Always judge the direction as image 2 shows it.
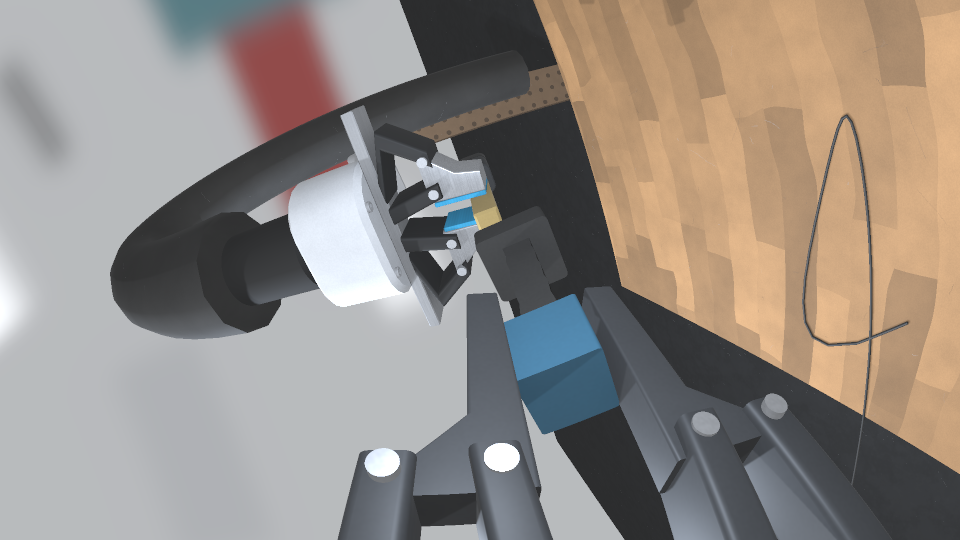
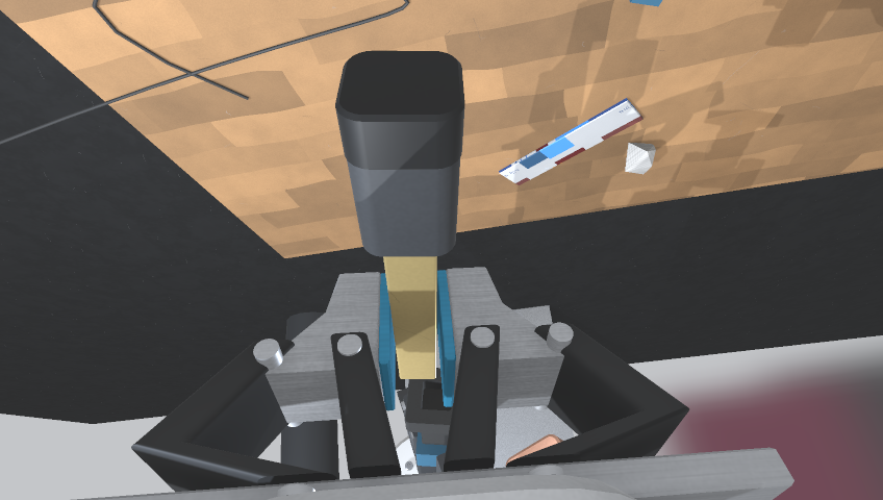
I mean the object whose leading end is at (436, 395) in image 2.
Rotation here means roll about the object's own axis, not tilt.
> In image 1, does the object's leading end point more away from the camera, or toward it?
away
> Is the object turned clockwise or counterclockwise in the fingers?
clockwise
